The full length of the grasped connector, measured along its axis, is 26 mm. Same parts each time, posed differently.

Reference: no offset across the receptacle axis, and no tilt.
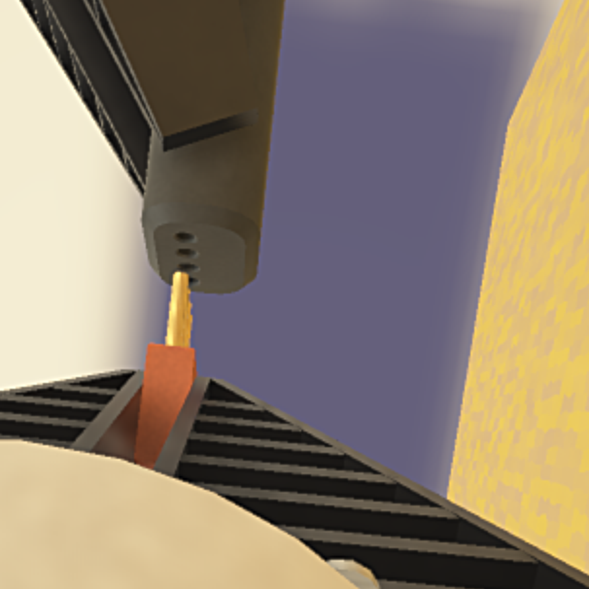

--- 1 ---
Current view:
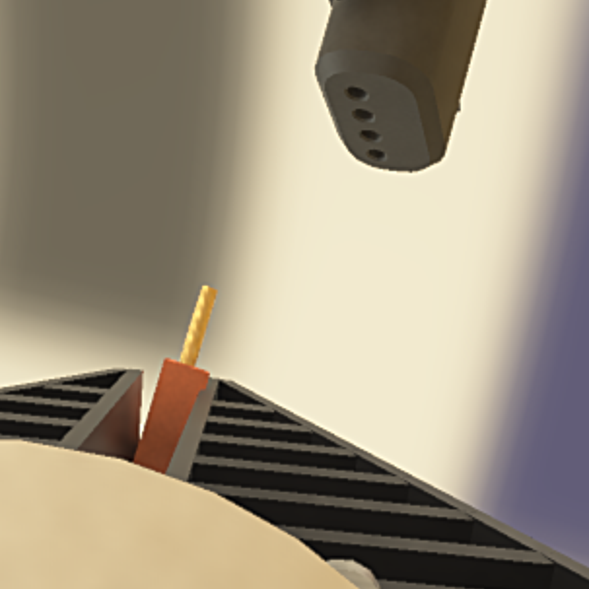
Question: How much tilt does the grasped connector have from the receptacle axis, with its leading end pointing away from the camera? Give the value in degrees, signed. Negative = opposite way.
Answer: -6

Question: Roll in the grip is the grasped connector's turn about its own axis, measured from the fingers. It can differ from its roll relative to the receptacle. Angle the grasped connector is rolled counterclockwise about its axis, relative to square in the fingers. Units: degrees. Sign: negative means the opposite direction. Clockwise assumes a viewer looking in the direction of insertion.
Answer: -6

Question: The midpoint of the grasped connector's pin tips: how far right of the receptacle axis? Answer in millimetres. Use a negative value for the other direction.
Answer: -14.6

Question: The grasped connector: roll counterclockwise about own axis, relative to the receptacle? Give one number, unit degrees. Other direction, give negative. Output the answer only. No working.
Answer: -26

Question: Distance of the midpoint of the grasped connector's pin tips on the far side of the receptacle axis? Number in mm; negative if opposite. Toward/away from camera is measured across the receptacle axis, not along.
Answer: 4.5

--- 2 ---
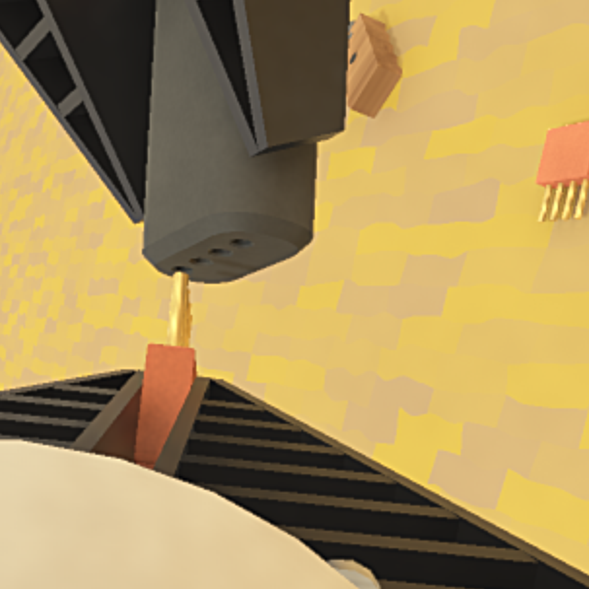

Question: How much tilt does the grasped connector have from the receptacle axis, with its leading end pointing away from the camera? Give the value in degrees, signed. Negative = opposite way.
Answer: 5

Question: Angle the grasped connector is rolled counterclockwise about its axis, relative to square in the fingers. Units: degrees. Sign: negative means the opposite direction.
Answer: 0

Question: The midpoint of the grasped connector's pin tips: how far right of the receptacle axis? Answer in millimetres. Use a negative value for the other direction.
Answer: -3.4

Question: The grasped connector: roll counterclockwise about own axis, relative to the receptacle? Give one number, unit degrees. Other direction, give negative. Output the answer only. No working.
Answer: 32

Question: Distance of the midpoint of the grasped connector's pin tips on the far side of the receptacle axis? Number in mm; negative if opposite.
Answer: 6.2
